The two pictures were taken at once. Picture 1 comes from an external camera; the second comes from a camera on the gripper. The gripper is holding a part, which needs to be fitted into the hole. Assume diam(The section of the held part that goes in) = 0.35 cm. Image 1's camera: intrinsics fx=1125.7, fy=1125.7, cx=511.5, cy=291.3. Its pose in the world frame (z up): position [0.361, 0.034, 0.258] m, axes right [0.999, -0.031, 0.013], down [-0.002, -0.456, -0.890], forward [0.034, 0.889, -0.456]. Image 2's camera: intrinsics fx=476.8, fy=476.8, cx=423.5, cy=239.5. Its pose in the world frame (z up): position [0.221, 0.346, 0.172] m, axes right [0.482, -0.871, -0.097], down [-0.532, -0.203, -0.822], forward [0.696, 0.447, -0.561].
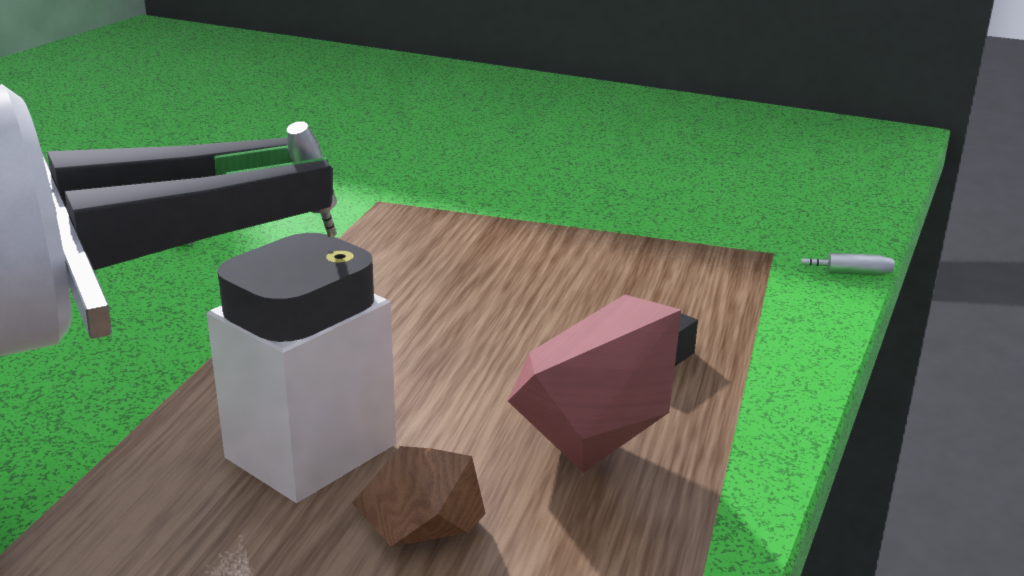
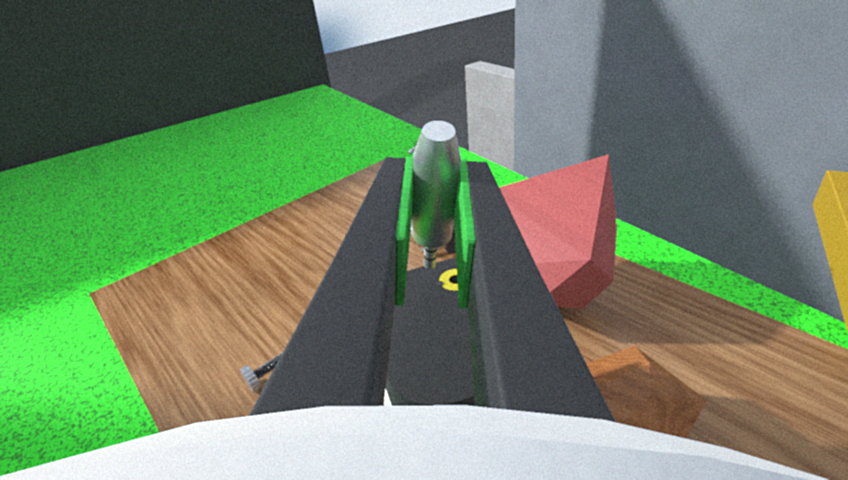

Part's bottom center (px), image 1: x=332, y=235
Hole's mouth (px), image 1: x=339, y=256
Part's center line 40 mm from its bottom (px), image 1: x=302, y=142
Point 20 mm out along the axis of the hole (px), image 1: x=336, y=204
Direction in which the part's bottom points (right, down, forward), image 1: [0.15, 0.74, 0.65]
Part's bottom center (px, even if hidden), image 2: x=429, y=265
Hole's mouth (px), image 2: x=456, y=279
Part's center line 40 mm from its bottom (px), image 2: x=437, y=153
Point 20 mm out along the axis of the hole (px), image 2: x=451, y=220
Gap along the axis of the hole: 5.3 mm
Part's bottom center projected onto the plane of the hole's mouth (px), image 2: x=431, y=280
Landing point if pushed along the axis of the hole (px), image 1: x=333, y=248

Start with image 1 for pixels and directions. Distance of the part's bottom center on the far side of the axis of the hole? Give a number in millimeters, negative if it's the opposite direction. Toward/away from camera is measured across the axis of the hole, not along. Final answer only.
6.8

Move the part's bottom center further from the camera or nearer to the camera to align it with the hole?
Nearer

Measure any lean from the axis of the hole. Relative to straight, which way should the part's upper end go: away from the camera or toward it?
Its upper end should go away from the camera.

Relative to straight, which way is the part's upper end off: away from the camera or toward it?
Its upper end is off toward the camera.

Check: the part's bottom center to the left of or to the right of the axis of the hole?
Left

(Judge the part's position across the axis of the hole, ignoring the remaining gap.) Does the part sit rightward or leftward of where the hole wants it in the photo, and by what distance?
Leftward, 2.1 mm

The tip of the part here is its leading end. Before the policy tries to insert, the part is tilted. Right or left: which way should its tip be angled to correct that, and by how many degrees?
Left, 12 degrees

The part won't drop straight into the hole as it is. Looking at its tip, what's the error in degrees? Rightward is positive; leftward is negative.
+12°

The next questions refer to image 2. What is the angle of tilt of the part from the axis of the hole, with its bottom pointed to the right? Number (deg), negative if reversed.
-7

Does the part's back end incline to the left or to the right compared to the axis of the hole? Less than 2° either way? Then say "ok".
Right
